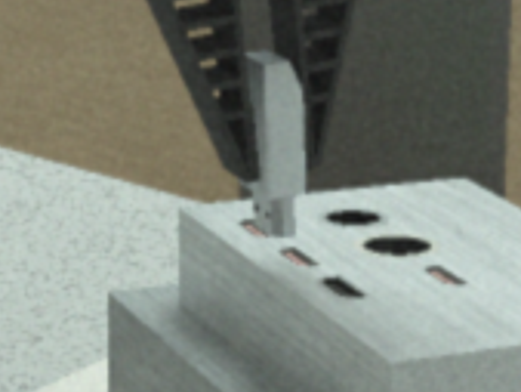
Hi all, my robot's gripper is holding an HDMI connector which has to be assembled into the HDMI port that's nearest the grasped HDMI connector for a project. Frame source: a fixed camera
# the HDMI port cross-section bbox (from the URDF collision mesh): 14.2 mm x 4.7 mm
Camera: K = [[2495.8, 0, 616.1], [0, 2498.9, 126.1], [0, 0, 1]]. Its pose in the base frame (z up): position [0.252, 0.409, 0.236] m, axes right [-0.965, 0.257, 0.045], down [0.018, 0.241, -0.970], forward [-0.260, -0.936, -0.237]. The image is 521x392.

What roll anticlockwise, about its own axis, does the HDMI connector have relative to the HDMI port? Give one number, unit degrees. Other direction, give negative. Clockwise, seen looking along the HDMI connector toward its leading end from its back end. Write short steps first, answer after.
Across its leading end, its midline runs from [262, 231] to [282, 228]
Matched to the HDMI port, that would run from [262, 231] to [282, 228]
So it's rolled about 0°
So: 0
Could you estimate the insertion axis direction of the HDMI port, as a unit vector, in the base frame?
[0.00, 0.00, -1.00]
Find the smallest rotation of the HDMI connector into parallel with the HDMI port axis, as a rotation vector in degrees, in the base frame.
[0, -3, 0]
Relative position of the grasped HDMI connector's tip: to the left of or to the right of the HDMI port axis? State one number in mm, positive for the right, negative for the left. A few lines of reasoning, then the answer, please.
Leading end at [272, 229], HDMI port at [297, 257]
Gap along the axis ≈ 7.5 mm
Pushed straight in, it lands at [272, 264]
Its miss has a component of 24.7 px to the left
Scale that way ≈ 4.78 px/mm
Offset = 24.7 / 4.78 = 5.2 mm
So: -5.2
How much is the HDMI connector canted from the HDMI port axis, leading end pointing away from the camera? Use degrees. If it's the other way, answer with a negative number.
0
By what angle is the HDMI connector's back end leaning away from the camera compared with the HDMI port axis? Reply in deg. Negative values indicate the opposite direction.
0
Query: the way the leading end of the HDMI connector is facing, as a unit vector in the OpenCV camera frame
[0.00, 0.97, 0.25]
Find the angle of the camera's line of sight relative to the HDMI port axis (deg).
73 degrees
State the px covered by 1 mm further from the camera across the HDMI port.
1.4
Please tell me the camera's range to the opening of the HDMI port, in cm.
53.5 cm
